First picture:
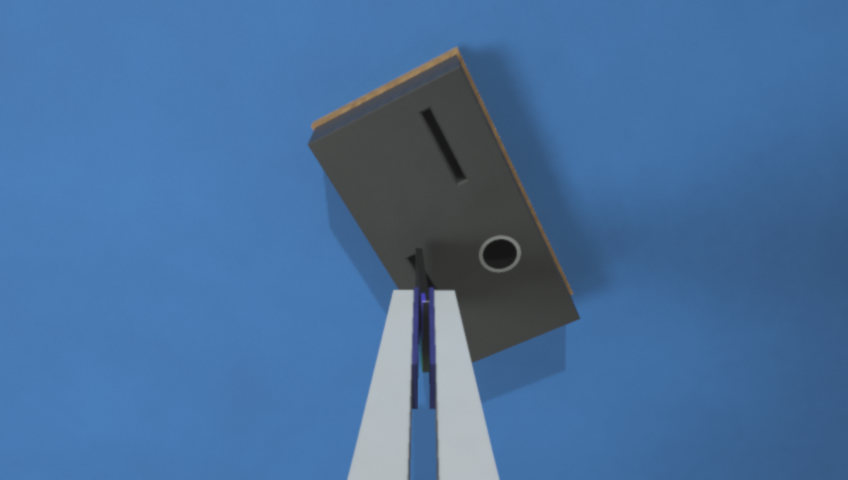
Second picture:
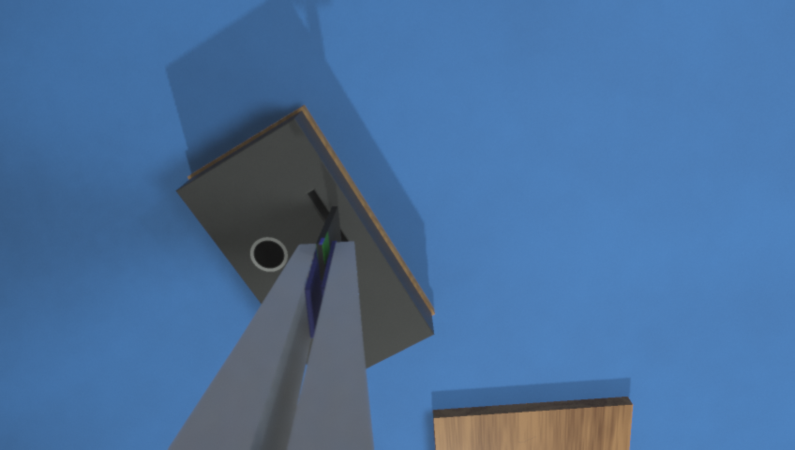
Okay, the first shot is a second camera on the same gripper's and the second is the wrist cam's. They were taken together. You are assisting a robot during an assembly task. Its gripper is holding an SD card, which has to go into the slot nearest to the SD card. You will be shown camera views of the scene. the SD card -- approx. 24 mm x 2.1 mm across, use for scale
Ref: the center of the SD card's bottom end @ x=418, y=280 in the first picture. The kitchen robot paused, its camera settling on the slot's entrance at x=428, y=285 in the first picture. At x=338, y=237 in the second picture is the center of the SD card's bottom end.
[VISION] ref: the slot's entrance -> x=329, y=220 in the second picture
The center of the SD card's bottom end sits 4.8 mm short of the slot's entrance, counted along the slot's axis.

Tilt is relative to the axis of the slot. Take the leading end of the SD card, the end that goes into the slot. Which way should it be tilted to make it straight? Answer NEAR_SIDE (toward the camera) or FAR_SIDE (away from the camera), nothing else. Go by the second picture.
FAR_SIDE
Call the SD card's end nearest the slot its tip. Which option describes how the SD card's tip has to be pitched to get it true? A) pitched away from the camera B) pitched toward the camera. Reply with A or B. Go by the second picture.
A
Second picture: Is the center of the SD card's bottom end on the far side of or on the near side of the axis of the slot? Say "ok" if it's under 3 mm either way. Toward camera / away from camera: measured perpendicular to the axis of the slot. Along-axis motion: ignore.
far side
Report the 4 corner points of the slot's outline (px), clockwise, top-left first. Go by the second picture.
x=306, y=194, x=313, y=189, x=351, y=246, x=344, y=249
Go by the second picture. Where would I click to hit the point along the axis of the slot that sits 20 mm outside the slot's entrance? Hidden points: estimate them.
x=323, y=241
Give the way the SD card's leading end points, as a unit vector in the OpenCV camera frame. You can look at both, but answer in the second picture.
[0.04, -0.38, 0.93]
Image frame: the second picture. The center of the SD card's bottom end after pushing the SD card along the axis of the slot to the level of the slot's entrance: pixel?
x=339, y=232
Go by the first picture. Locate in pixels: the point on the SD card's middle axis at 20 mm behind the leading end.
x=422, y=314
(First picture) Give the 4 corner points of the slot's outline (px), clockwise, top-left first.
x=407, y=259, x=415, y=255, x=448, y=311, x=440, y=314
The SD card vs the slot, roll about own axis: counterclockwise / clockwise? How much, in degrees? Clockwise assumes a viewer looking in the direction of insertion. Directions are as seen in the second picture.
clockwise, 27 degrees
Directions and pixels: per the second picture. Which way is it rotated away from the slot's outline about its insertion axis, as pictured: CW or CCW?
CW
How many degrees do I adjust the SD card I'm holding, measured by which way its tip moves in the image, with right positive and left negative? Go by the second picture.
-2°
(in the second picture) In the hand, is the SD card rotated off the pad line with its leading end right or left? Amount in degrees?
Can't tell exactly from this view: somewhere between 16 degrees left and 15 degrees right. I'd look again from closer, or from another side.
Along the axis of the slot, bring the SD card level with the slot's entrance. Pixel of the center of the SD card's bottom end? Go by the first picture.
x=418, y=273
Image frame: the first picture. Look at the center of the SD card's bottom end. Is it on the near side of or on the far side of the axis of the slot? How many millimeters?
near side, 5 mm
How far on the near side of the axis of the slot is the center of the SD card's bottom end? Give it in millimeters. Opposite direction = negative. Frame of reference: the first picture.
+5
